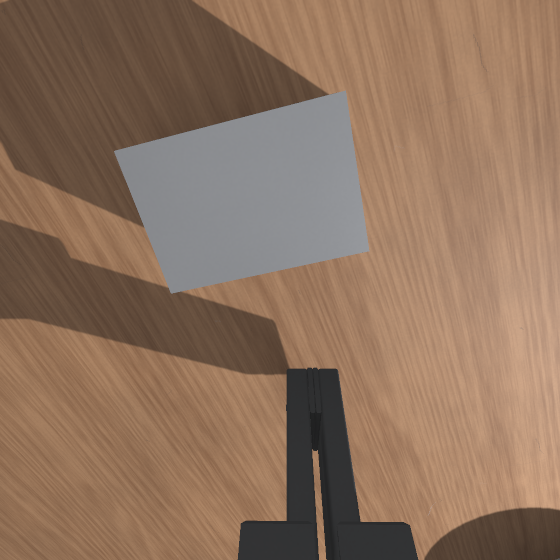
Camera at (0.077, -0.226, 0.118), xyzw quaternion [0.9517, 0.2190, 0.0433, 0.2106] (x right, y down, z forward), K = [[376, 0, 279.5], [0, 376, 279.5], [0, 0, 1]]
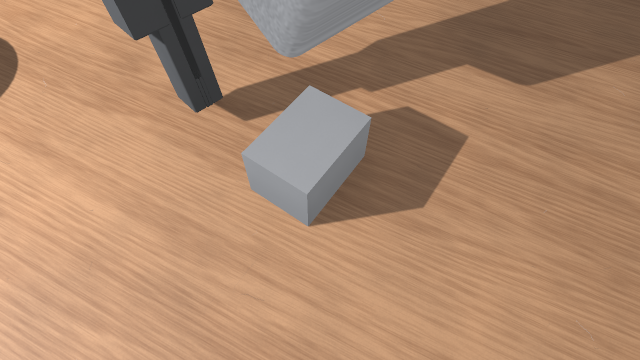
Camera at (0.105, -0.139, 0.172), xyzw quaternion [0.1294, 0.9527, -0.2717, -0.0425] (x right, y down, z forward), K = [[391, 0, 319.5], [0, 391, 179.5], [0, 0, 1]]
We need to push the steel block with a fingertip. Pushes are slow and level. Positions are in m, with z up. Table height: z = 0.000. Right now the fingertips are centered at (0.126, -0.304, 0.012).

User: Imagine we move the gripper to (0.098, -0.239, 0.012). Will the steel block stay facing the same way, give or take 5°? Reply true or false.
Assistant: false

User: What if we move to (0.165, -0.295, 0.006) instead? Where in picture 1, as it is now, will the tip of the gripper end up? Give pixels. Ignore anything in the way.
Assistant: (412, 398)
